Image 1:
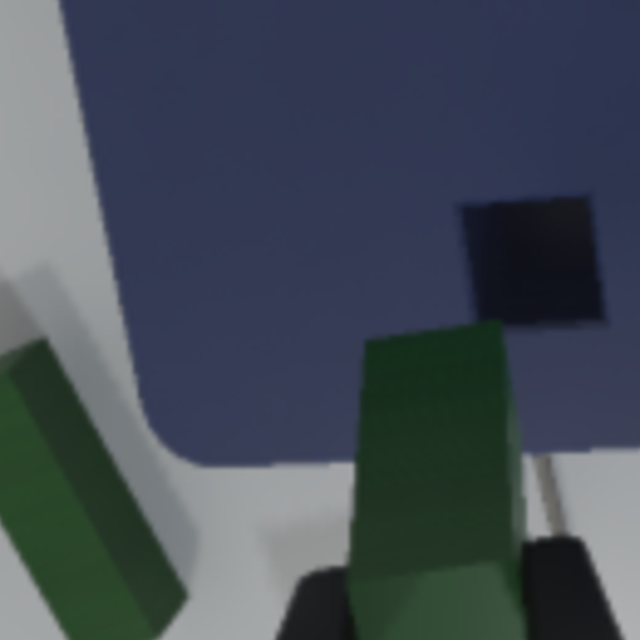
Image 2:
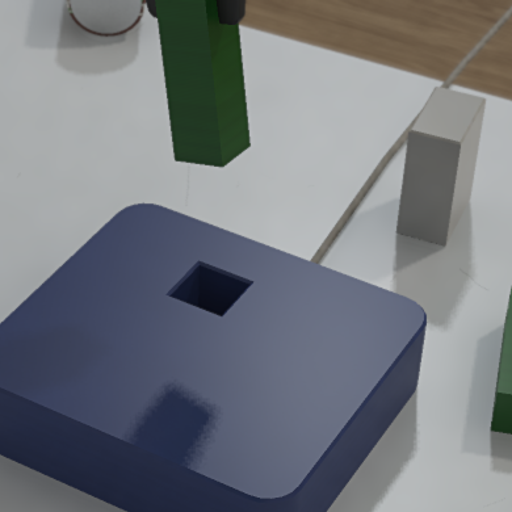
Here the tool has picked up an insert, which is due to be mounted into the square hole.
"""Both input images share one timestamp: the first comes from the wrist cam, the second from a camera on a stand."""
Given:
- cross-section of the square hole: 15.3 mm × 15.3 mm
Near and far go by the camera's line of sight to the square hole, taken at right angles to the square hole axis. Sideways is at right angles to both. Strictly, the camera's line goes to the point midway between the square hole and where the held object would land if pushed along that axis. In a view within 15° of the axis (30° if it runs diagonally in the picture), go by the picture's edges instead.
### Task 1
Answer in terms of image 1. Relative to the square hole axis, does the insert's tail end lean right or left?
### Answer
Right

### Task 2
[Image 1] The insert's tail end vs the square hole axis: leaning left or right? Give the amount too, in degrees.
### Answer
14.0 deg right

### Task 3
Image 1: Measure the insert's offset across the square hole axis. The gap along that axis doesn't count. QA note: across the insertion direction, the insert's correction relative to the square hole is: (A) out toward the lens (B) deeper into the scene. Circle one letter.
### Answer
B

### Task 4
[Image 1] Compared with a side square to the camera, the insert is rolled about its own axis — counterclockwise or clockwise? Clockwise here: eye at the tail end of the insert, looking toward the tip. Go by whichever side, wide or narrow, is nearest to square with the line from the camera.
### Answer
Counterclockwise
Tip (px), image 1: (443, 390)
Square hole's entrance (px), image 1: (531, 264)
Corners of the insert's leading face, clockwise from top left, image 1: (364, 339), (501, 319), (521, 439), (388, 458)
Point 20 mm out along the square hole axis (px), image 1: (495, 323)
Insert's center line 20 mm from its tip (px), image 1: (444, 492)
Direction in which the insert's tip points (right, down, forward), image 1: [0.00, -0.44, 0.90]
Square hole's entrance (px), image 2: (210, 288)
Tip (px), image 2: (212, 153)
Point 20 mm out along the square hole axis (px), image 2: (212, 225)
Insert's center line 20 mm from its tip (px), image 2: (204, 74)
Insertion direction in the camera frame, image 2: [-0.03, 0.74, 0.67]
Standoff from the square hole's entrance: 42.5 mm
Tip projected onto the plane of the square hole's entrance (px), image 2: (207, 291)
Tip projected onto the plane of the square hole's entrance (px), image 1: (528, 253)
